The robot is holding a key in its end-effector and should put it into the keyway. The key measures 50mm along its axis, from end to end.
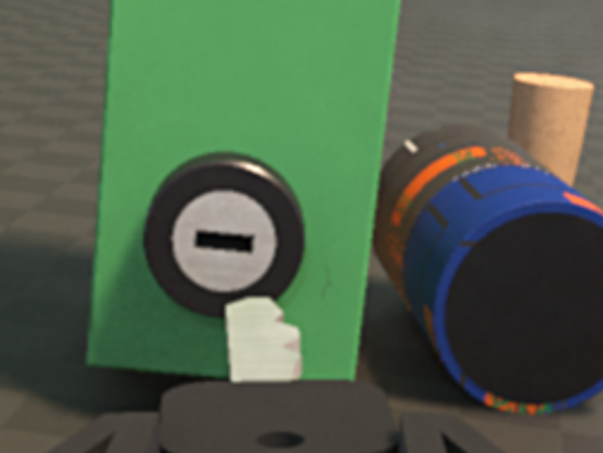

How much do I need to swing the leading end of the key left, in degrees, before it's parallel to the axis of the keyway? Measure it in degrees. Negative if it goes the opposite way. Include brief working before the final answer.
Leading end at (258, 306)
30 mm back along its center line: (271, 394)
If it were straight, that would be at (257, 398)
The difference has a component of 14.5 px right
At about 10.96 px/mm, that's 14.5 / 10.96 = 1.3 mm
Its rear end leans asin(1.3 / 30) = 2° that way, so its leading end points left
=> -2
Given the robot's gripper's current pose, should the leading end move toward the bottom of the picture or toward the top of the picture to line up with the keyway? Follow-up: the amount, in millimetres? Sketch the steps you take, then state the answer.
Leading end at (258, 306), keyway at (224, 241)
Gap along the axis ≈ 34.5 mm
Pushed straight in, it lands at (259, 231)
Its miss has a component of 9.5 px toward the top of the picture
Scale that way ≈ 7.58 px/mm
Offset = 9.5 / 7.58 = 1.3 mm
=> down, 1.3 mm
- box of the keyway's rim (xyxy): [193, 229, 254, 253]
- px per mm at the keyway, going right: 7.8
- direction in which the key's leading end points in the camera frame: [-0.07, -0.32, 0.94]
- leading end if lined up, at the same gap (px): (216, 318)
